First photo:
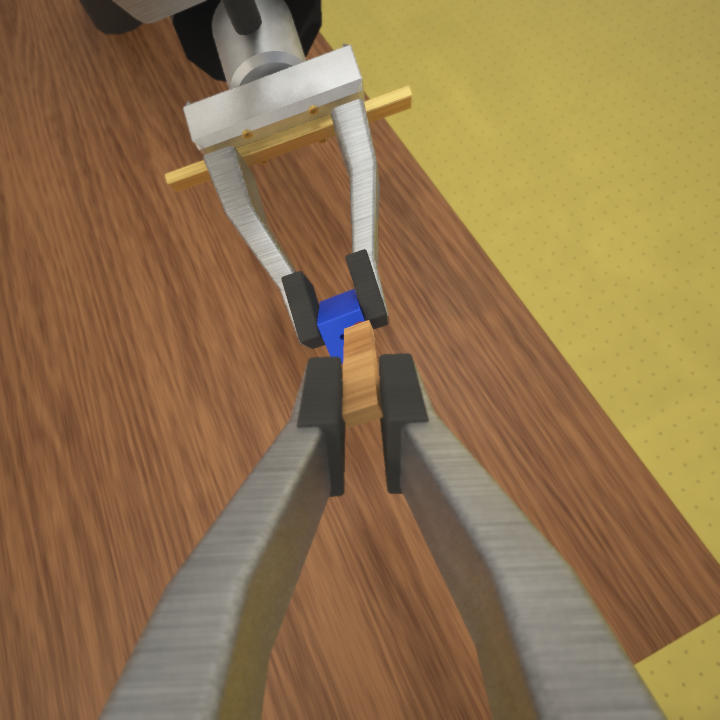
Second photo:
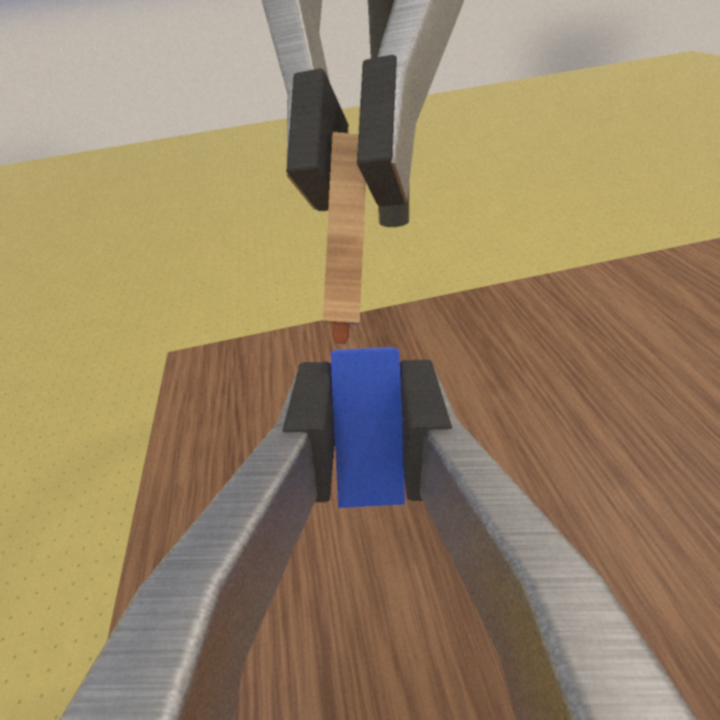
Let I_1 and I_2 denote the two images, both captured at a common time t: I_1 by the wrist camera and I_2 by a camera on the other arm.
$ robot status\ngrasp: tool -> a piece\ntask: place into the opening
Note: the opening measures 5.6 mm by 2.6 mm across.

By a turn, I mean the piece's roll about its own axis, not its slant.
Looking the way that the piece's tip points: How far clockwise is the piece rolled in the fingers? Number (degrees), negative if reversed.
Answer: -18.8
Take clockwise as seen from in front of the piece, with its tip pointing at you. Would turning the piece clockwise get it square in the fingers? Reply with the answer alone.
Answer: No
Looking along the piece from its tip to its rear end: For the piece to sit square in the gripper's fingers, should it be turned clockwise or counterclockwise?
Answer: Counterclockwise
